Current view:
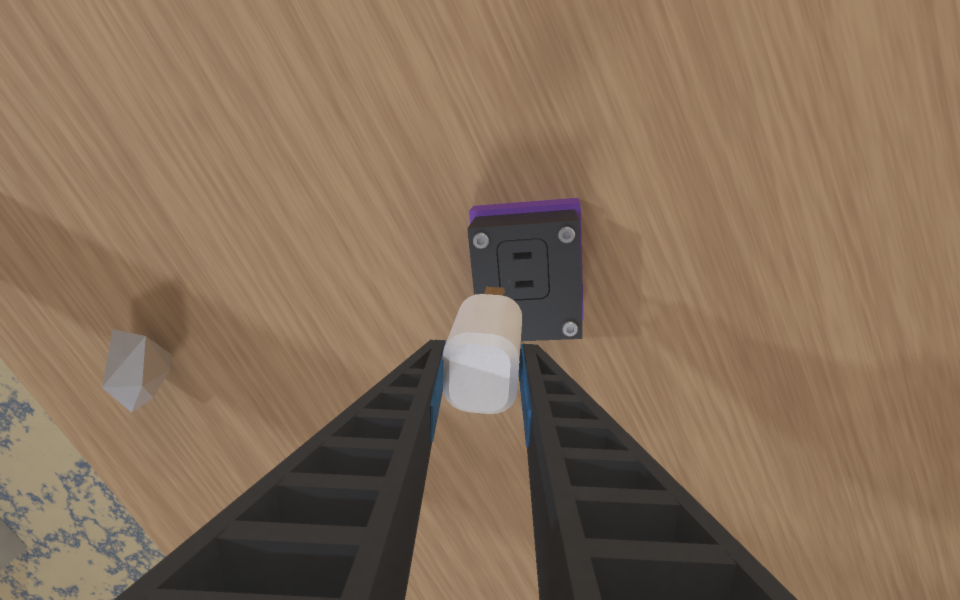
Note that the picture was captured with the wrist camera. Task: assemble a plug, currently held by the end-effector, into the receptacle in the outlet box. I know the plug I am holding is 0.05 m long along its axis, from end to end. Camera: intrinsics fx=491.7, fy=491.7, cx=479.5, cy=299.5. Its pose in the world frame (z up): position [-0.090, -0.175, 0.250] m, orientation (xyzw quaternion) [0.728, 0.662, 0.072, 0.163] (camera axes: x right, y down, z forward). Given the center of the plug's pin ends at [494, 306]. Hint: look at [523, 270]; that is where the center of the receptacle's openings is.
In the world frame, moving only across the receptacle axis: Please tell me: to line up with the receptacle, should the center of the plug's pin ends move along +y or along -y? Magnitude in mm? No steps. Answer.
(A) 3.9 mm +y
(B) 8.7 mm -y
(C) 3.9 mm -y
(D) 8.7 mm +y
D
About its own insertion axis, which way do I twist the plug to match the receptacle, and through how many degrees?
Counterclockwise, through 7 degrees.
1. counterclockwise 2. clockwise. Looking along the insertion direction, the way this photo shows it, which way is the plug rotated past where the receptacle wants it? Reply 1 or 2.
2
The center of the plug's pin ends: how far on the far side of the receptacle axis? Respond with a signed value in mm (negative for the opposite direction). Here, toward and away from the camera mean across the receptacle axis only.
1.8
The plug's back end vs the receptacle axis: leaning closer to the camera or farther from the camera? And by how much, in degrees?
1° farther
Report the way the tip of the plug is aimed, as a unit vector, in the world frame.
[-0.02, 0.00, -1.00]
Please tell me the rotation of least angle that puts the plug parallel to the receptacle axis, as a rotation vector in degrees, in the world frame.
[0, -1, 0]
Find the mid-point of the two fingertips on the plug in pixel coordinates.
[483, 357]
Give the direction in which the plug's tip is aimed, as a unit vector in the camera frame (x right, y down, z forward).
[0.11, -0.35, 0.93]
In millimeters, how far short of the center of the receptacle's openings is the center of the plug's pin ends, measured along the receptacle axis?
44.1 mm
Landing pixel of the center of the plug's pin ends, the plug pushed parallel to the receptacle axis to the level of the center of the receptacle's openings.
[503, 271]
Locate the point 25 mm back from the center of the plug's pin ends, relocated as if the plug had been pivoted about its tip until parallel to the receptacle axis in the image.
[487, 334]
